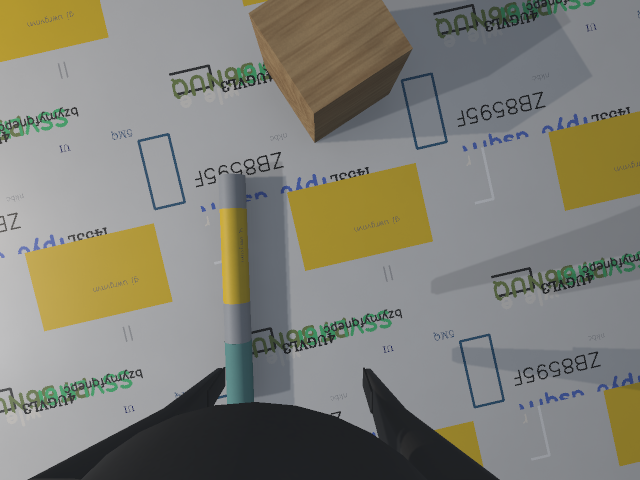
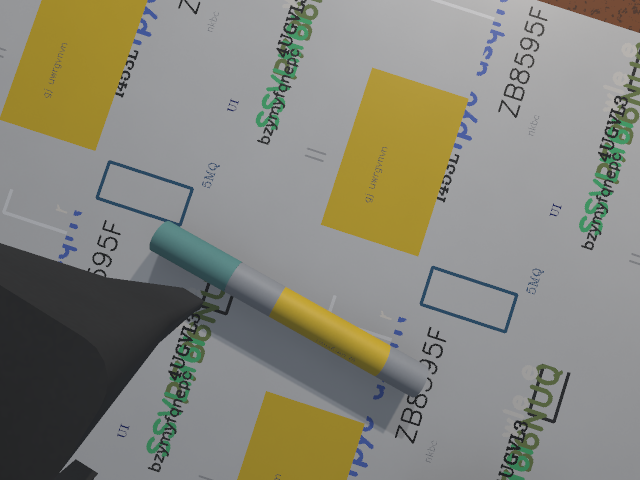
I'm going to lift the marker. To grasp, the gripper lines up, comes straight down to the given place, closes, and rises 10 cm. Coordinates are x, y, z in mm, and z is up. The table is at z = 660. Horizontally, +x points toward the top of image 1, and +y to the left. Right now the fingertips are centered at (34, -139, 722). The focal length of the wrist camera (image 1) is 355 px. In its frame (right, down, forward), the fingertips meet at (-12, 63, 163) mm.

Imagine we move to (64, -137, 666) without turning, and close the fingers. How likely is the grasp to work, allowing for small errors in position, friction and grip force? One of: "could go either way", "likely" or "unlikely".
unlikely

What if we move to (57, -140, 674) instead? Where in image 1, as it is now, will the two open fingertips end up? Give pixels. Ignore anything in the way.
(249, 304) and (355, 305)

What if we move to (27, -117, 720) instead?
(179, 389) and (315, 389)

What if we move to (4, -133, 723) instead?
(212, 441) and (350, 441)
